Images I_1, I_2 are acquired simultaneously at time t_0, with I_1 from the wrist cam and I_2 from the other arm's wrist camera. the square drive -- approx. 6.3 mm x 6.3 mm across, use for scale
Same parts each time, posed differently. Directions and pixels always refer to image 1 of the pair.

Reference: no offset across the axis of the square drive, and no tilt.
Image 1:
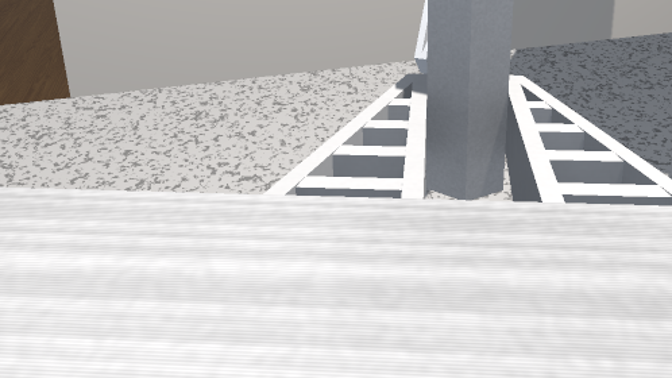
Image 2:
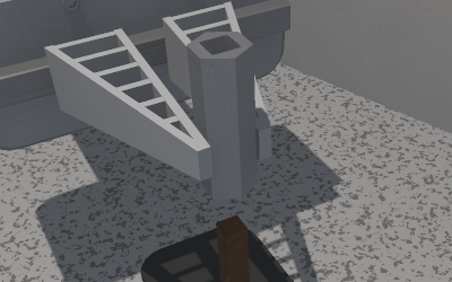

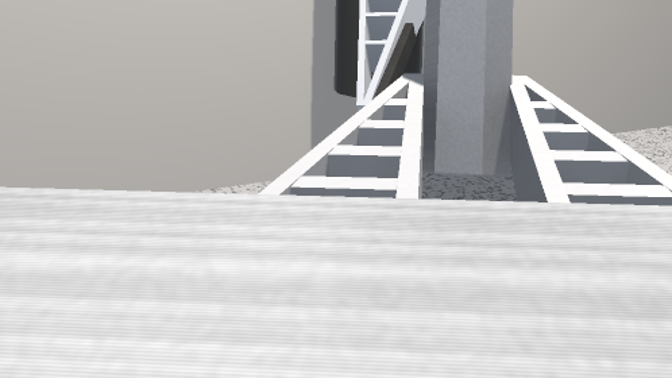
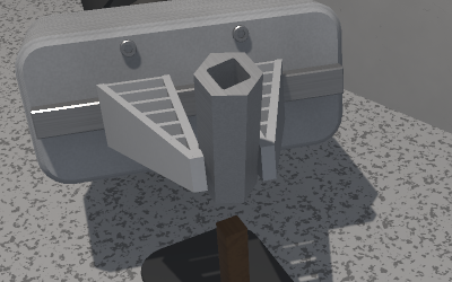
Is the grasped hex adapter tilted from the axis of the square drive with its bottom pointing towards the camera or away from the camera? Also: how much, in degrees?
15° towards
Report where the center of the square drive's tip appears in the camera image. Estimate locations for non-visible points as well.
(463, 252)
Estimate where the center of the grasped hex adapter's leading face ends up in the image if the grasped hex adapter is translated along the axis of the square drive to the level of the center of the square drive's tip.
(461, 255)
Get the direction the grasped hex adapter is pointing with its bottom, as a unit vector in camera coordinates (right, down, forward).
[-0.05, 0.98, -0.17]

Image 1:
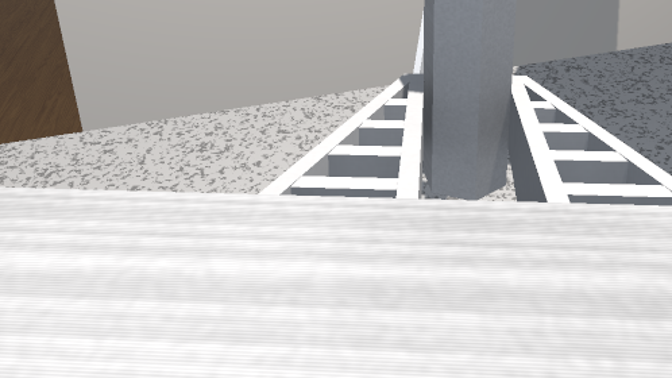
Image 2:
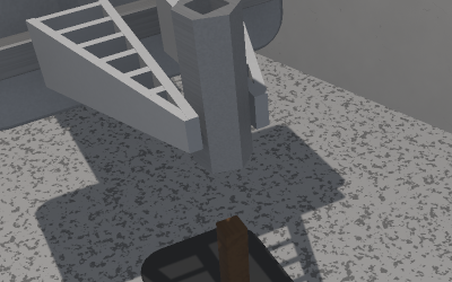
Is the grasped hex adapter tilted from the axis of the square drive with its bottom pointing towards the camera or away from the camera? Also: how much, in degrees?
0°
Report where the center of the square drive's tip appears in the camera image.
(455, 304)
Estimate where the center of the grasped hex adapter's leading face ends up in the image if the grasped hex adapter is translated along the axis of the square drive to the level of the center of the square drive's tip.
(465, 297)
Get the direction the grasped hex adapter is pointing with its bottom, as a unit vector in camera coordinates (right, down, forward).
[0.01, 0.94, 0.33]
